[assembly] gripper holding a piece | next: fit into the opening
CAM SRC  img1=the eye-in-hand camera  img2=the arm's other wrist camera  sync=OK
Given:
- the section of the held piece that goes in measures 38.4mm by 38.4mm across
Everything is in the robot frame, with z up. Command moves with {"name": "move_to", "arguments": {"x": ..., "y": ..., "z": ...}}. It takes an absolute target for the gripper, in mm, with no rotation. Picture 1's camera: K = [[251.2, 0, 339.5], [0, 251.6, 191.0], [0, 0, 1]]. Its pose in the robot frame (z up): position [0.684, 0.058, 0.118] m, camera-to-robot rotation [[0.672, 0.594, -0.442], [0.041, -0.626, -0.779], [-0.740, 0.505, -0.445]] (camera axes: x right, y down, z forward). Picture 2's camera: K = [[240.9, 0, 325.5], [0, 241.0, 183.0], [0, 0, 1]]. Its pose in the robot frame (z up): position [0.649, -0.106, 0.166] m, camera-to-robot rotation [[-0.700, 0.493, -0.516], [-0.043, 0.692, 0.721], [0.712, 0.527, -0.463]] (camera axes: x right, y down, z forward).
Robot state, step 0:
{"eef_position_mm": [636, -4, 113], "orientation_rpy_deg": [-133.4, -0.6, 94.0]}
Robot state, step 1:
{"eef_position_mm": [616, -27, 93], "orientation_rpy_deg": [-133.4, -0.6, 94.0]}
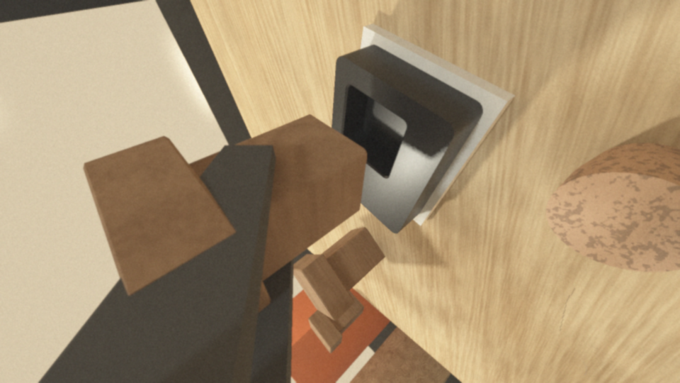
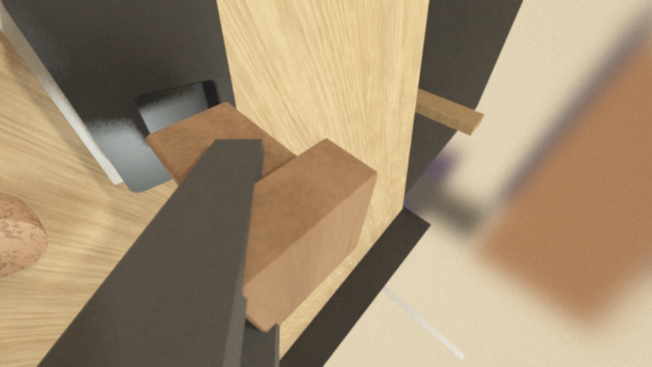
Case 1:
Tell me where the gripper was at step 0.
[636, -4, 113]
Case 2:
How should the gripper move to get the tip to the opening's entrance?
{"name": "move_to", "arguments": {"x": 611, "y": -27, "z": 64}}
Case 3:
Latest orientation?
[-133.4, -0.6, 94.0]
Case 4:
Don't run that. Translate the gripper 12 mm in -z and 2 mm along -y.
{"name": "move_to", "arguments": {"x": 616, "y": -29, "z": 81}}
